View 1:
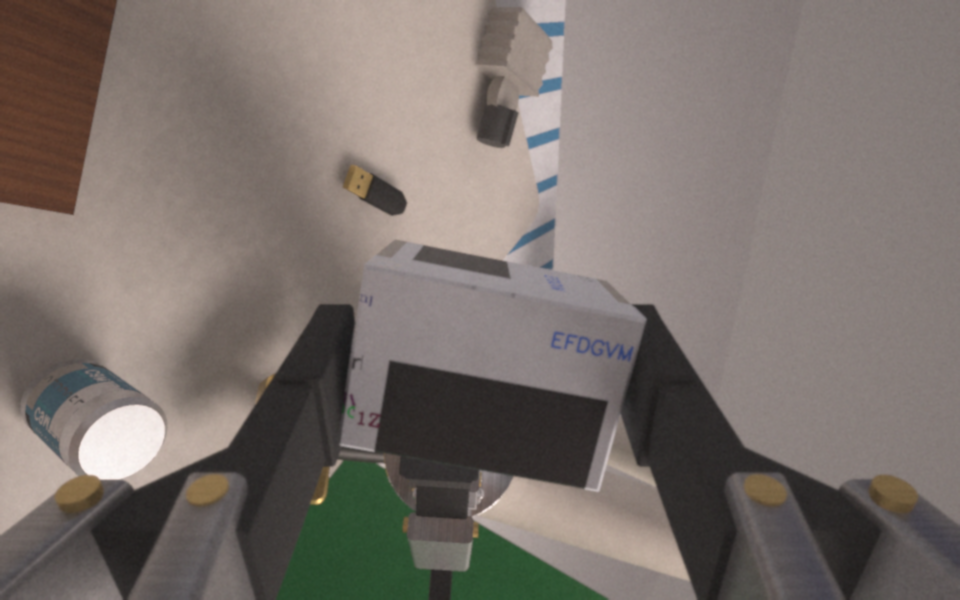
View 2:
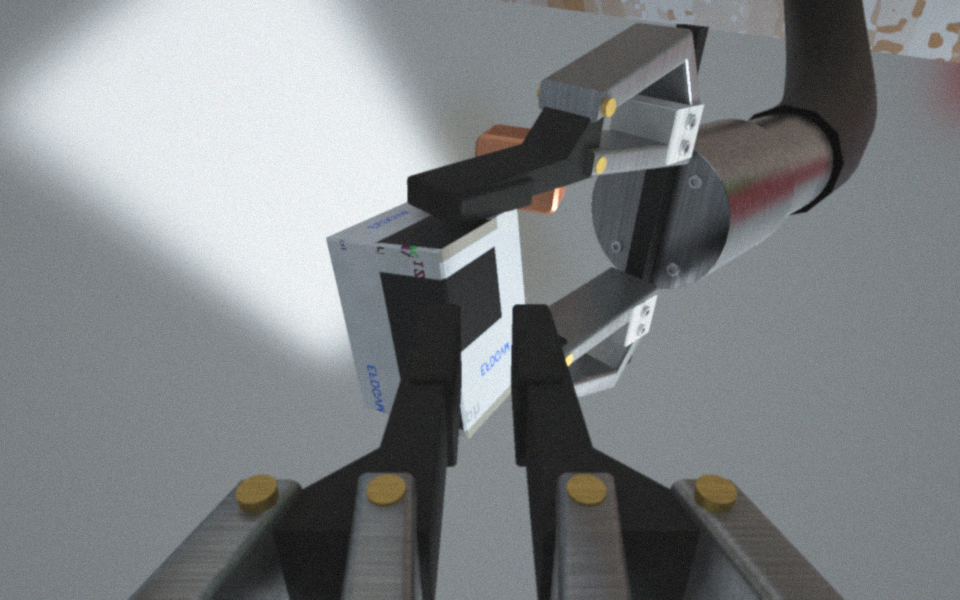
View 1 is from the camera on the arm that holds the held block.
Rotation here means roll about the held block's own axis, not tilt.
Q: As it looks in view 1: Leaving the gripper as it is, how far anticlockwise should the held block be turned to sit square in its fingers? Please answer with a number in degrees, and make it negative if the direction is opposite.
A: 11
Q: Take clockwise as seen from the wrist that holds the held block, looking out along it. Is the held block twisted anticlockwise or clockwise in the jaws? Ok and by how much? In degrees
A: 11° clockwise
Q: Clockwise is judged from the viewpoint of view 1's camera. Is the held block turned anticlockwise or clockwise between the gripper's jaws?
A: clockwise
